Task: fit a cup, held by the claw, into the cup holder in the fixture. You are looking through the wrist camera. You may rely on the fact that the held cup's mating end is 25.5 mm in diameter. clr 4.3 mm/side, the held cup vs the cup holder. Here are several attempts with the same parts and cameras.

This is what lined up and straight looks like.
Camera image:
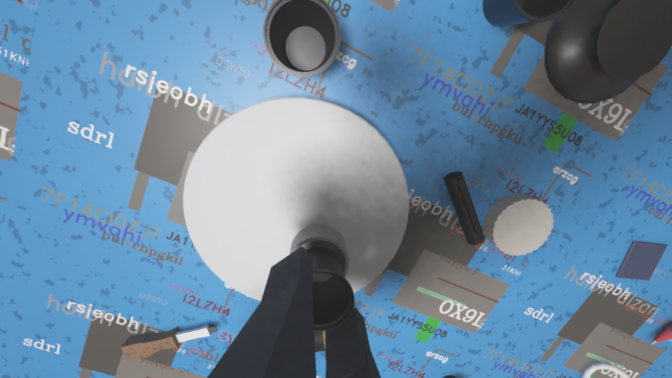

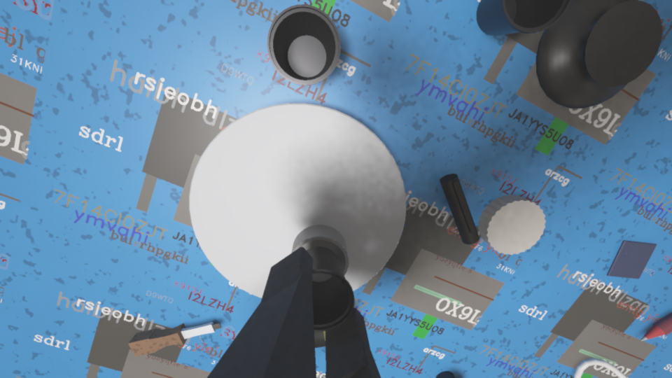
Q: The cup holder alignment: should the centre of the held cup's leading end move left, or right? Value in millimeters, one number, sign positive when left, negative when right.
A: -1
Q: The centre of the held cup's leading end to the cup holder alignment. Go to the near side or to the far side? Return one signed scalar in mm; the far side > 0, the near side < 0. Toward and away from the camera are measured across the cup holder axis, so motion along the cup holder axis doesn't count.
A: +3
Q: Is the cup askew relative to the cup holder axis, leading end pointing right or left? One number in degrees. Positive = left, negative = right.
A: 0
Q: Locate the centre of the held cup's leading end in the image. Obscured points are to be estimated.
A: (318, 264)
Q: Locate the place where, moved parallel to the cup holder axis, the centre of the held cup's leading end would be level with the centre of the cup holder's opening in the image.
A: (318, 258)

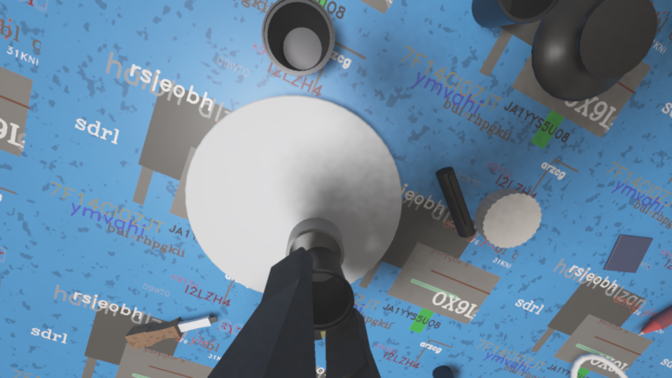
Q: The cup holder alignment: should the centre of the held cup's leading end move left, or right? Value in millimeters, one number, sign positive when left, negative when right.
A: +2
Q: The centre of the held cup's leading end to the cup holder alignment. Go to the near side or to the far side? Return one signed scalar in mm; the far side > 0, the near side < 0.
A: -1
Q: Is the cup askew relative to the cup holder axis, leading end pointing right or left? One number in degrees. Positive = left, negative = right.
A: 0
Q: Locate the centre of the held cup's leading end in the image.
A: (318, 264)
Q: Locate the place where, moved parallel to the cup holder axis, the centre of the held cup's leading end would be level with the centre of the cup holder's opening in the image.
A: (318, 257)

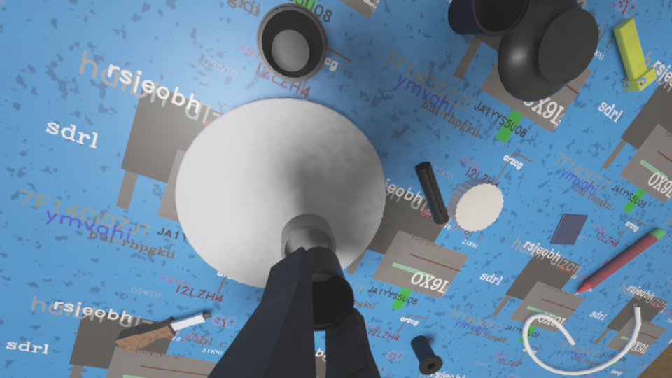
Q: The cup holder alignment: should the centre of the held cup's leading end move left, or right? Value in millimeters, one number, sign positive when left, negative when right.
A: +4
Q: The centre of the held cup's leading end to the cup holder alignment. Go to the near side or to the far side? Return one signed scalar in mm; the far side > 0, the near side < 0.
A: +2
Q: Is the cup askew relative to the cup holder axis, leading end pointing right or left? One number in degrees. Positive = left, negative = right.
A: -7
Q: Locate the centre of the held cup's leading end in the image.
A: (318, 264)
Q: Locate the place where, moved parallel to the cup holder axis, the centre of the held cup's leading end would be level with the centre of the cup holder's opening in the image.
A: (314, 246)

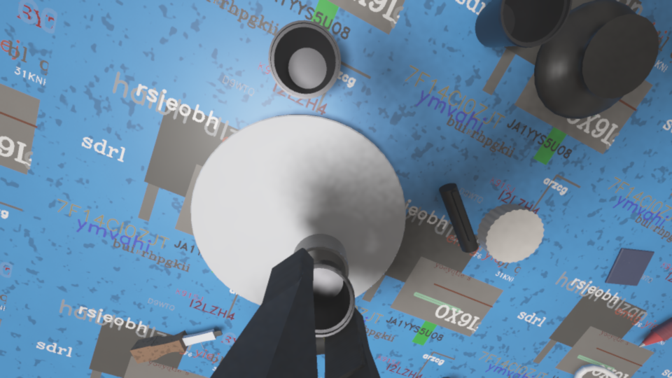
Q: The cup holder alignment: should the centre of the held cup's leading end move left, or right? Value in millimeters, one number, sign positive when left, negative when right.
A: +3
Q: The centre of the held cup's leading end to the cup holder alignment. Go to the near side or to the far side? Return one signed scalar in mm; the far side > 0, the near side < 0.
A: 0
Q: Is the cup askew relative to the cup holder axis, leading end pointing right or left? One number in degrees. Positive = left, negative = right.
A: -5
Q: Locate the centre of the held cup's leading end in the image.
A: (324, 280)
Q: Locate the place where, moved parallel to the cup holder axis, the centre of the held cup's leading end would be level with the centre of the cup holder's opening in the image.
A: (324, 272)

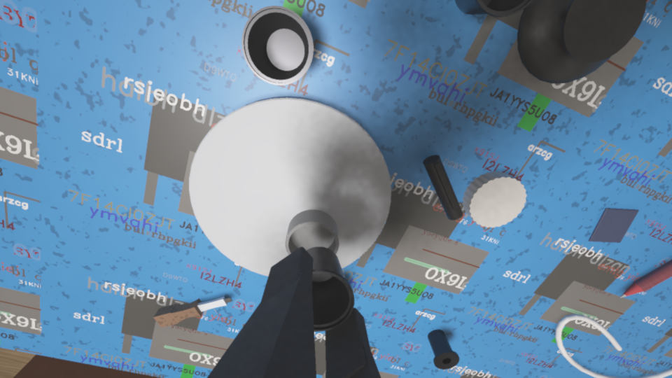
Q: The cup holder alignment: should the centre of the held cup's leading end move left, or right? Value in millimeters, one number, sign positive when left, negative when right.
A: +5
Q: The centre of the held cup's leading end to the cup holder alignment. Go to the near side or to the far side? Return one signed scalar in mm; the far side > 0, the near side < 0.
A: +4
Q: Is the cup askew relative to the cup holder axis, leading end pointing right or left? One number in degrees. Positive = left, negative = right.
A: 0
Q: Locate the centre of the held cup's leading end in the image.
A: (318, 264)
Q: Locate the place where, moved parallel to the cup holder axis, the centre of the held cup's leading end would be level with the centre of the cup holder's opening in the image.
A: (319, 240)

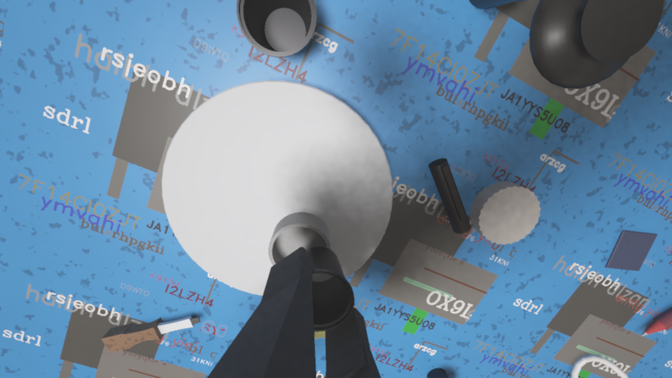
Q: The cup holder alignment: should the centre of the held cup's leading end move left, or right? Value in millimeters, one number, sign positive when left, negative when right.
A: +12
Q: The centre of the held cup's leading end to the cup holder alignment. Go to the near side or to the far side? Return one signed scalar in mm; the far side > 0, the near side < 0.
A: -8
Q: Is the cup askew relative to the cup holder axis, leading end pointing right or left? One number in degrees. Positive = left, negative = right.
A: 0
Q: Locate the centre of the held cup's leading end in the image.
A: (318, 264)
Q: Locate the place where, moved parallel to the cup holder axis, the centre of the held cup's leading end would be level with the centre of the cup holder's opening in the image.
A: (318, 264)

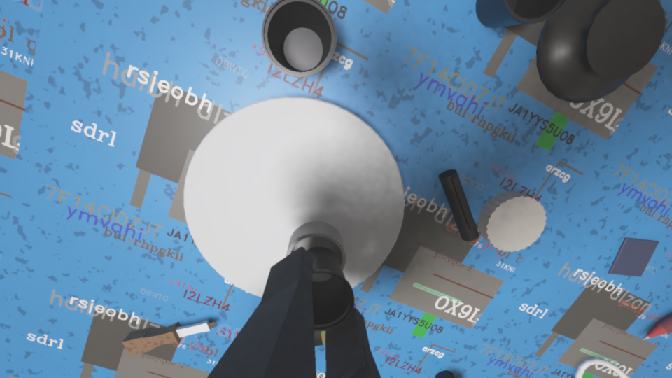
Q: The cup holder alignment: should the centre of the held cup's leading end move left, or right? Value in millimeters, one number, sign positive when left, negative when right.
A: +2
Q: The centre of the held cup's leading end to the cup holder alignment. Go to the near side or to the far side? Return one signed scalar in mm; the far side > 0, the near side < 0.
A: 0
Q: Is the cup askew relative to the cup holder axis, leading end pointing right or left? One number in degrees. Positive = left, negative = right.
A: 0
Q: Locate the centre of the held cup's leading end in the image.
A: (318, 264)
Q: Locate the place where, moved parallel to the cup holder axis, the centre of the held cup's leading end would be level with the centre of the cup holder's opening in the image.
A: (318, 260)
